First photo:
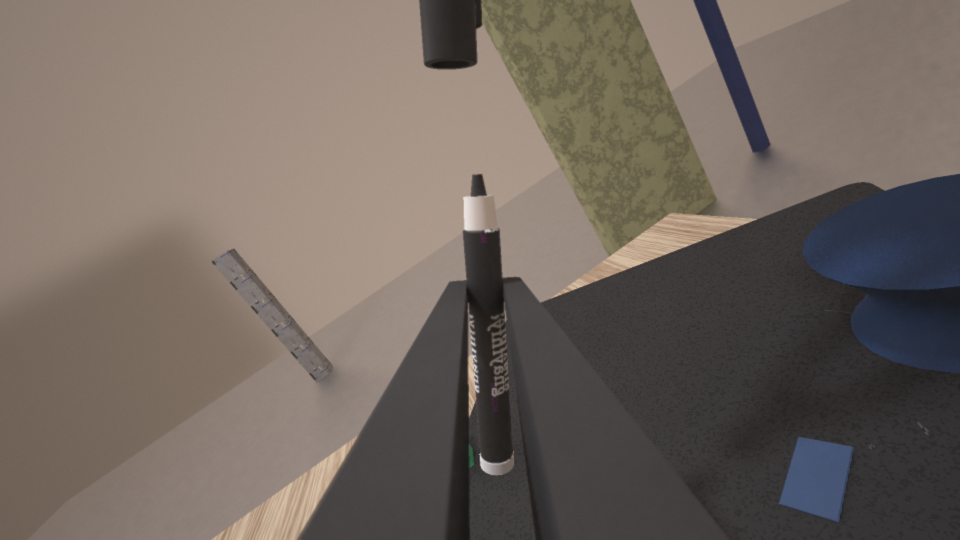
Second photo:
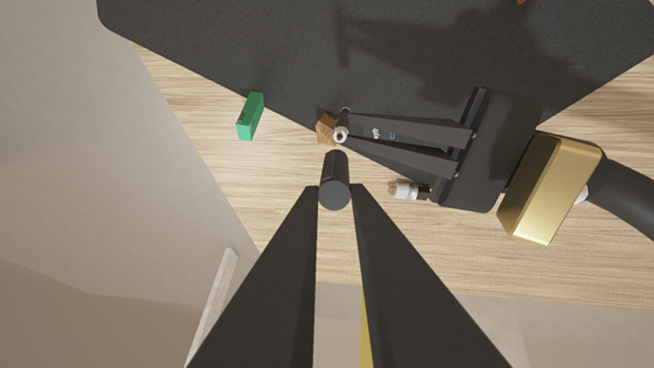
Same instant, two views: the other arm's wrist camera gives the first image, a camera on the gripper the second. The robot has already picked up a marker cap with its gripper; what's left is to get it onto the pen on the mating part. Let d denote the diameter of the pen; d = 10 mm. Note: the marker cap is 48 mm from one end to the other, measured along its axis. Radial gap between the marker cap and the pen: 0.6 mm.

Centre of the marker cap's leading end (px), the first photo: [450, 64]
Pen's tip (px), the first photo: [477, 174]
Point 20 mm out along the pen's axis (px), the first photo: [472, 101]
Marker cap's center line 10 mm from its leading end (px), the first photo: [448, 23]
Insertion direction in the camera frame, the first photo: [0.07, 0.97, 0.23]
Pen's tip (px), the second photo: [339, 138]
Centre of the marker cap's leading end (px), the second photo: [336, 160]
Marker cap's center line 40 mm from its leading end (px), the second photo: [334, 188]
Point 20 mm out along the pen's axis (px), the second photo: [337, 147]
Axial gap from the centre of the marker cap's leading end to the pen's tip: 29.7 mm
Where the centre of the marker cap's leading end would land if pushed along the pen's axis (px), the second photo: [339, 146]
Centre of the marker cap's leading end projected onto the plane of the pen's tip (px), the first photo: [459, 175]
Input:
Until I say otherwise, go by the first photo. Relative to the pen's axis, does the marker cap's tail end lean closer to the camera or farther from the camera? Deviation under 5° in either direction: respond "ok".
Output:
ok
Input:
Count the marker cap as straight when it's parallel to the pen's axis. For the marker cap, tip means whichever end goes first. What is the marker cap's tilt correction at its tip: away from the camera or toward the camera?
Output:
The tip needs 3° toward the camera.
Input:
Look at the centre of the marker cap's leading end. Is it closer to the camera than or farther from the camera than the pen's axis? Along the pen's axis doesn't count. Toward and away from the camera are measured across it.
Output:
Closer
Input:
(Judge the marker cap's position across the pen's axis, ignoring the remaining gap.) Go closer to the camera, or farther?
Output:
Farther.
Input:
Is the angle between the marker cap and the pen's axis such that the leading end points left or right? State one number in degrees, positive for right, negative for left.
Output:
-1
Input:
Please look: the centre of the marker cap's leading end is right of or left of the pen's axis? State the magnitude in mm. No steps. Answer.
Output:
Left, 5.2 mm
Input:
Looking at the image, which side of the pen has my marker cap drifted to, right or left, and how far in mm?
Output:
Left, 5.2 mm
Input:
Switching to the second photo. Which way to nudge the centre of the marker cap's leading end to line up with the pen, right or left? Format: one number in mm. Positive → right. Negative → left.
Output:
-1.3
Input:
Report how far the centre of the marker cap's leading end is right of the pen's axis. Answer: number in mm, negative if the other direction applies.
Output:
1.3
